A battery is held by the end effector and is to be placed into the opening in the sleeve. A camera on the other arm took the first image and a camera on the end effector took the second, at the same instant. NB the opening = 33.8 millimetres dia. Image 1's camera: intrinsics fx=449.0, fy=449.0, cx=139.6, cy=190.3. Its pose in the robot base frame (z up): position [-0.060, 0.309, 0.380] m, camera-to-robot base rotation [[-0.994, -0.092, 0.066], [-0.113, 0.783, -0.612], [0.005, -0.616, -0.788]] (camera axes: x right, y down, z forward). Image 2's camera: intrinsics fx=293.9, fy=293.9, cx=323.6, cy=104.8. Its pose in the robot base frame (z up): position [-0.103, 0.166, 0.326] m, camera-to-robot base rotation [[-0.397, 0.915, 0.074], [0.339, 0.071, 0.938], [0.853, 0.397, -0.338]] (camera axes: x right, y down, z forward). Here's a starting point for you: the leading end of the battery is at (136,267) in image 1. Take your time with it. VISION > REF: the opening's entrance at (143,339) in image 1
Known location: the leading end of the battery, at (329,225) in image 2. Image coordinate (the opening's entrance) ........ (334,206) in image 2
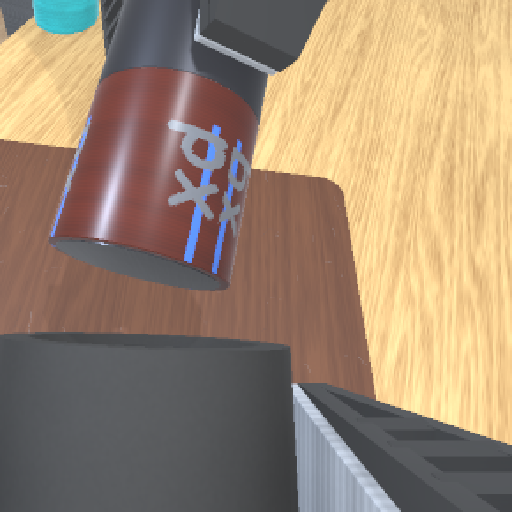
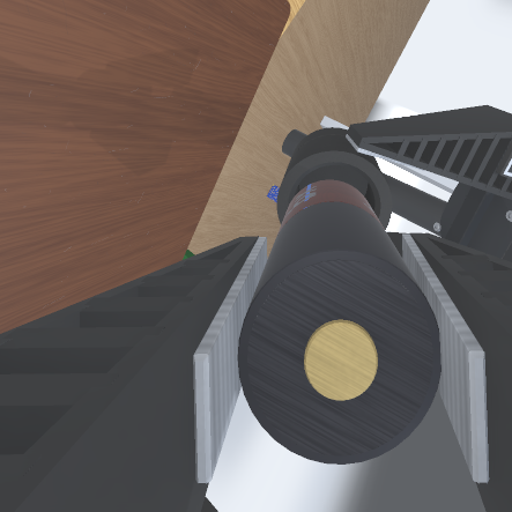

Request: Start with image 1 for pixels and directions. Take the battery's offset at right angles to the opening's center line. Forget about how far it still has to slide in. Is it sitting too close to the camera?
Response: No
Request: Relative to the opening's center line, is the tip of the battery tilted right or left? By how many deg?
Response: Left, 12 degrees
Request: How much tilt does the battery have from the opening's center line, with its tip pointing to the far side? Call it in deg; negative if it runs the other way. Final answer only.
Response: -3
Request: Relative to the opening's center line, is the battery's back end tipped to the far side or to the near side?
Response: Far side
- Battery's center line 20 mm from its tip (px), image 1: (162,166)
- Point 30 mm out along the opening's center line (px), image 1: (148,169)
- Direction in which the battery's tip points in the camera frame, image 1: [-0.24, 0.92, -0.31]
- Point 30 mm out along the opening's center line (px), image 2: (336,254)
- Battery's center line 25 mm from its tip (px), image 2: (332,255)
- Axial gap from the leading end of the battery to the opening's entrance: 12.1 mm
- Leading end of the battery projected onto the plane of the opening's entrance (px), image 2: (329,208)
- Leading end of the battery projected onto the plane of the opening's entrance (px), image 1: (134,338)
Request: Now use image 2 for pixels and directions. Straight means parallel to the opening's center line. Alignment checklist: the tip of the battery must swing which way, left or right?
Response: right
